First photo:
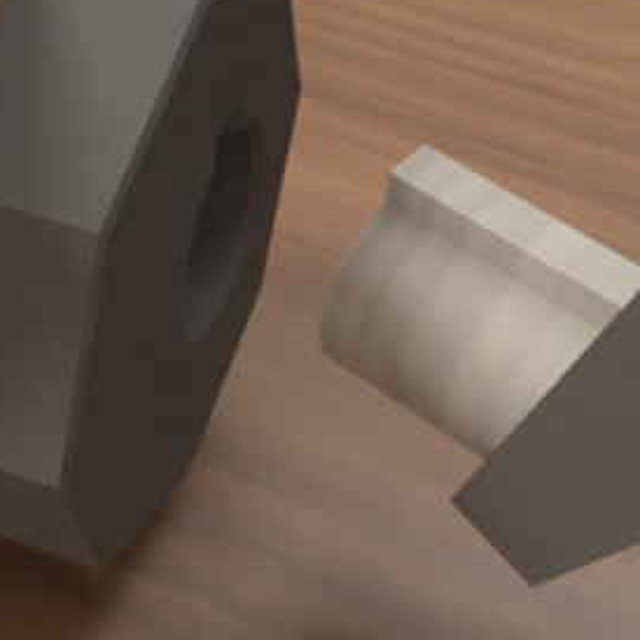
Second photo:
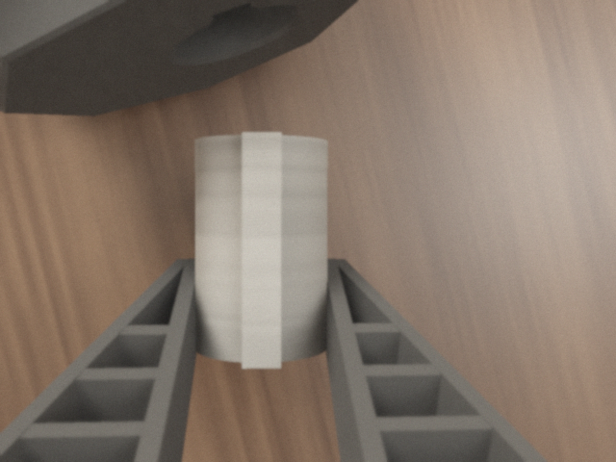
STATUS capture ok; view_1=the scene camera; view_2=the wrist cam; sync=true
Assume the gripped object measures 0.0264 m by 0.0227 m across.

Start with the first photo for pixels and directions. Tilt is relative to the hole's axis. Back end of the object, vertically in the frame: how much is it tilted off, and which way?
15°, down
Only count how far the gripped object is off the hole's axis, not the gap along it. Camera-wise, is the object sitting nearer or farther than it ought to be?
nearer
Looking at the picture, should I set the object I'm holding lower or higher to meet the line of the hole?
lower
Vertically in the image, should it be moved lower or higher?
Lower
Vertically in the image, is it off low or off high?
High
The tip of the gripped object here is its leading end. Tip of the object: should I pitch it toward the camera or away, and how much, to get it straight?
Toward, 13°
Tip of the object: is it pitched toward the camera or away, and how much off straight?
Away, 13°
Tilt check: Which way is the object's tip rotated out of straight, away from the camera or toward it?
The tip is rotated 13° away from the camera.
